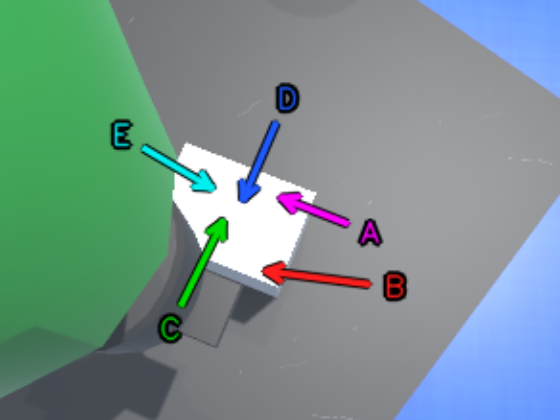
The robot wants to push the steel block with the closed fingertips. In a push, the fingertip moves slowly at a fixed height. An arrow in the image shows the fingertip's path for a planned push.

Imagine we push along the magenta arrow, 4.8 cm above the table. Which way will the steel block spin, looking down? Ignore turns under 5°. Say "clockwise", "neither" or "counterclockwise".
counterclockwise
